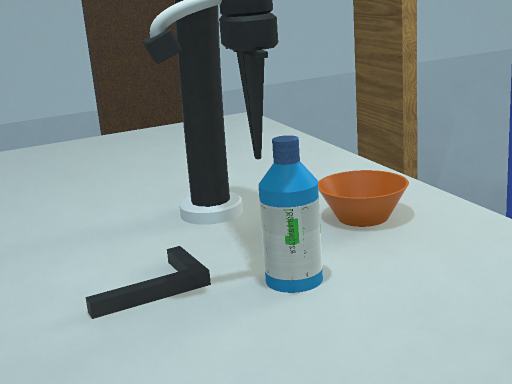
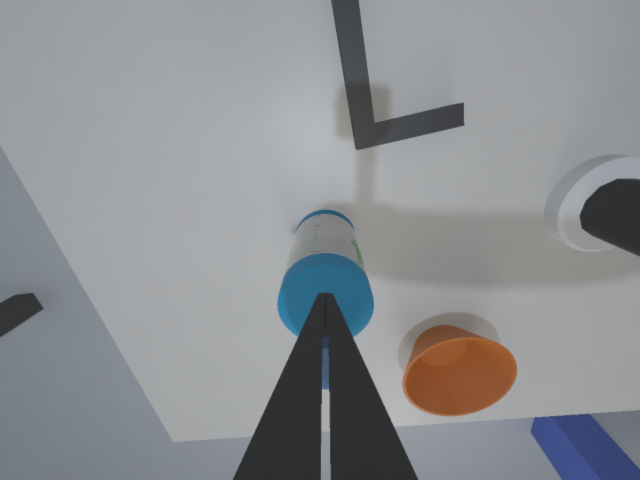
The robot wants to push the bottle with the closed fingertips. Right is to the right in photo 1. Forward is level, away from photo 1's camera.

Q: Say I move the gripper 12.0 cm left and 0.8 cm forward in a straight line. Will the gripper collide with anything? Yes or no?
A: No
